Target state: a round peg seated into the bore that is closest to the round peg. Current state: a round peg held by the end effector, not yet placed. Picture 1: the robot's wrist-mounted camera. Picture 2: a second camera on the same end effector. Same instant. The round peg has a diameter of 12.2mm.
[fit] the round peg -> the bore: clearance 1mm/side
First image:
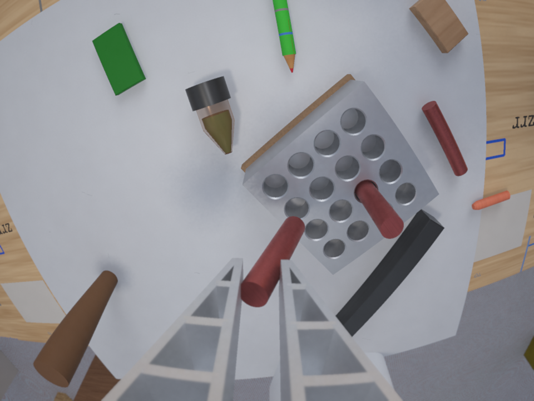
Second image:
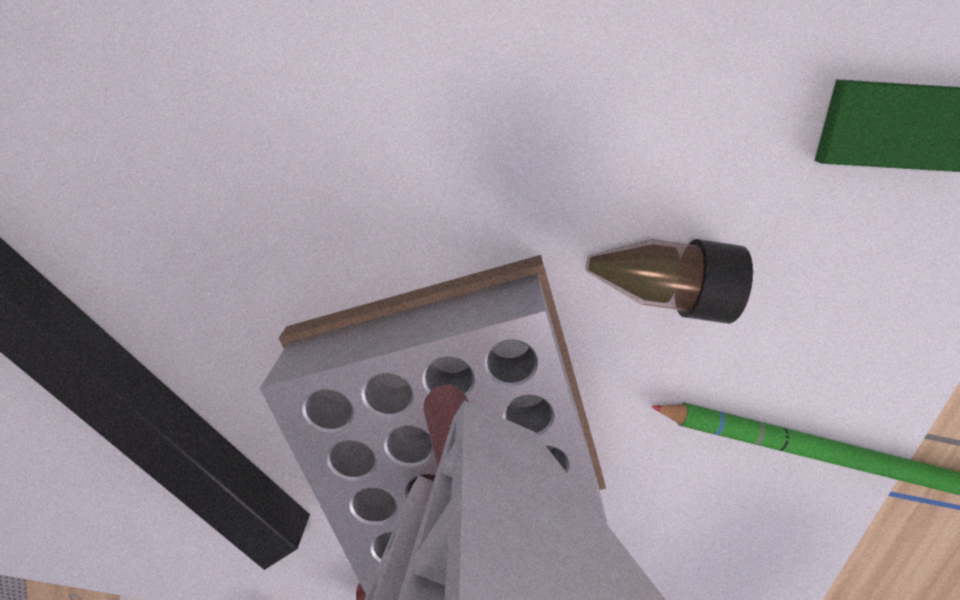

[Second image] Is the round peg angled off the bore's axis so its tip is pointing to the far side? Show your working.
Tip at (446, 406)
10 mm back along its center line: (450, 418)
If it were straight, that would be at (443, 428)
The difference has a component of 9.7 px to the near side
At about 3.3 px/mm, that's 9.7 / 3.3 = 2.9 mm
Its tail end leans asin(2.9 / 10) = 17° that way, so its tip points to the far side
=> Yes

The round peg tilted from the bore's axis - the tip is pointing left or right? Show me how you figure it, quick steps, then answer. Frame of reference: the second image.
Tip at (446, 406)
10 mm back along its center line: (450, 418)
If it were straight, that would be at (443, 428)
The difference has a component of 5.5 px right
At about 3.94 px/mm, that's 5.5 / 3.94 = 1.4 mm
Its tail end leans asin(1.4 / 10) = 8° that way, so its tip points left
=> Left

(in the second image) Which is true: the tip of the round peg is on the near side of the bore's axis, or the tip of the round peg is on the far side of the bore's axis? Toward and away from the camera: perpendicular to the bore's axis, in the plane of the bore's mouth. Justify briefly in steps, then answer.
The second image: tip at (446, 406), bore at (448, 379)
The first image: tip at (294, 226), bore at (297, 209)
Let g be the gap along the axis, d the offset away from the second image's camera, and s the offset to the right in the second image
s ≈ 0.1 mm
In the second image it looks 7.3 mm out along the axis: 0.51 g + 0.86 d = 7.3
In the first image it looks -3.2 mm across the axis (right is positive): 0.99 d - 0.12 s = -3.2
Solving: g = 19.7 mm, d = -3.2 mm
=> Near side
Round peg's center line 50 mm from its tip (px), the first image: (262, 278)
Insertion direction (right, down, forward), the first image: [0.01, -0.41, 0.91]
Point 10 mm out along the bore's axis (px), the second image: (446, 397)
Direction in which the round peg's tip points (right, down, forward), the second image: [-0.16, -0.13, 0.98]
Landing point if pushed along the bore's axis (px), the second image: (450, 370)
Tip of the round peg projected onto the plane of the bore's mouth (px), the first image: (291, 210)
